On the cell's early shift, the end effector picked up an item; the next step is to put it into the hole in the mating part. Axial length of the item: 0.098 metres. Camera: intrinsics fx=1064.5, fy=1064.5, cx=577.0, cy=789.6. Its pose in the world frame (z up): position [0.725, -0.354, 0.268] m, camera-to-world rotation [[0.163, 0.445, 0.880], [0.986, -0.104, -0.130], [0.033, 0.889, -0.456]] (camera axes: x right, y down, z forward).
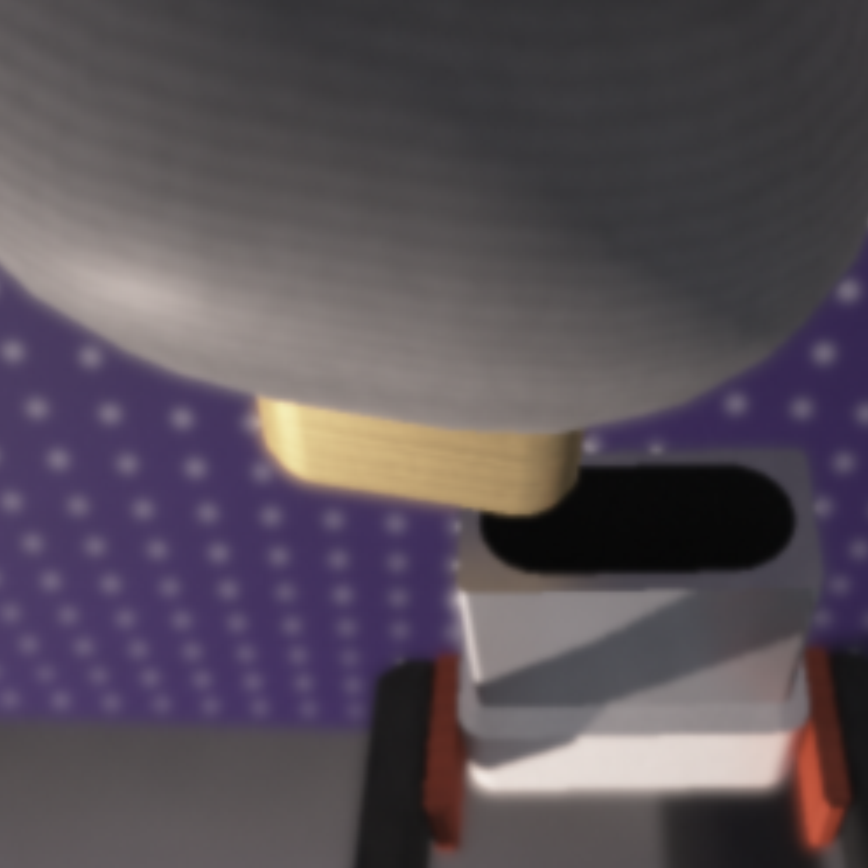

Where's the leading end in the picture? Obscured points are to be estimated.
(423, 456)

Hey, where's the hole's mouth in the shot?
(636, 517)

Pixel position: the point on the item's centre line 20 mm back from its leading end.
(420, 83)

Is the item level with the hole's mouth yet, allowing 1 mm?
no

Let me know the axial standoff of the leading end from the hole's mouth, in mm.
7 mm

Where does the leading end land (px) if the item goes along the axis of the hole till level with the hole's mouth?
(440, 542)

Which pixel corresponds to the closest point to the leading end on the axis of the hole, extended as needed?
(640, 430)

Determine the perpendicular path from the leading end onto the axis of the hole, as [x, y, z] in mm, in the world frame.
[1.8, 11.9, -1.4]

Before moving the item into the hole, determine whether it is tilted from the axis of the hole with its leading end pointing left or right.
left

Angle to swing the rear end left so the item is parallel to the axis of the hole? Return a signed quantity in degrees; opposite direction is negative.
8

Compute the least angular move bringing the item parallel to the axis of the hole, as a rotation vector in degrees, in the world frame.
[0, -2, 8]

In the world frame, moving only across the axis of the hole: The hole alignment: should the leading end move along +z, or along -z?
-z

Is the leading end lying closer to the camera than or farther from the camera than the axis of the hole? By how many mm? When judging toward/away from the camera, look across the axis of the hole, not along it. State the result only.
closer, 1 mm

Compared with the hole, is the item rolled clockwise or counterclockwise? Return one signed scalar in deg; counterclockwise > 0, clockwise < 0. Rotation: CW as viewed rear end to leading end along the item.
-6

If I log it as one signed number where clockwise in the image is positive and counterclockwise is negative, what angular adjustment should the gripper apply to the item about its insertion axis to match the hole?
-6°

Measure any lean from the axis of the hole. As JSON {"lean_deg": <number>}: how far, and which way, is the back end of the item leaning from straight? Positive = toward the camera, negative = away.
{"lean_deg": 2}

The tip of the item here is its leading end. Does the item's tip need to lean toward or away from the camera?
It needs to lean toward the camera.

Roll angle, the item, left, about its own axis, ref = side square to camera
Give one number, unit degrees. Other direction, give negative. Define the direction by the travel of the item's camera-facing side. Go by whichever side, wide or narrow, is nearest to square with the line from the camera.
9

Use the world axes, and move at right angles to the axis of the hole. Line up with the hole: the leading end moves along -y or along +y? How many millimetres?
+y, 12 mm

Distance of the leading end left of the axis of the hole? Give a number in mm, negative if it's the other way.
12

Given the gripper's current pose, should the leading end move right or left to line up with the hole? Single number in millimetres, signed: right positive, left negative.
12
